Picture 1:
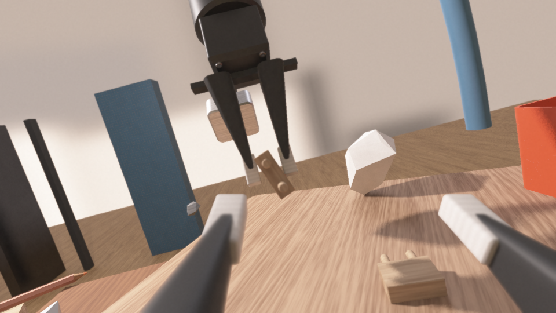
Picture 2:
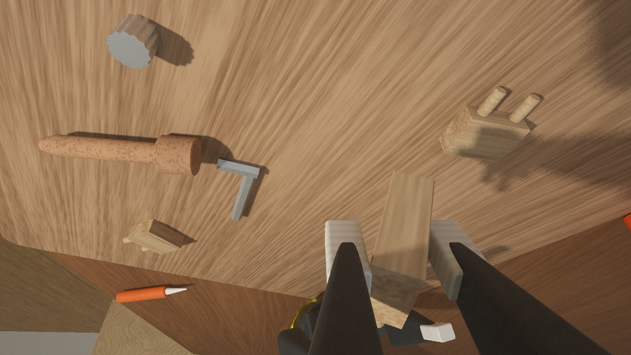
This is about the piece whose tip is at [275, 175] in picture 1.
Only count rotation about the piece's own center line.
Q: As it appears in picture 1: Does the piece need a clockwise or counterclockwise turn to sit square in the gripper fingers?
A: Clockwise

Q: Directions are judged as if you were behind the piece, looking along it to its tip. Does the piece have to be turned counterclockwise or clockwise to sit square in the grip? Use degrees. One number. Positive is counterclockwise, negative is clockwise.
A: 19

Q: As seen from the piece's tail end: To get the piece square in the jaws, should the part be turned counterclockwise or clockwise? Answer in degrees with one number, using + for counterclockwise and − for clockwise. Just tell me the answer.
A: 19
